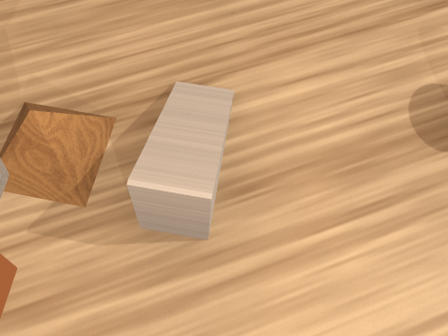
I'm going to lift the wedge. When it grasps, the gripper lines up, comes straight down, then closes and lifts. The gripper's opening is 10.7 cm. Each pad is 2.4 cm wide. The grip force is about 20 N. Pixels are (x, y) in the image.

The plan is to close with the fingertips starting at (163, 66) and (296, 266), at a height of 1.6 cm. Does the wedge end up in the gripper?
No.
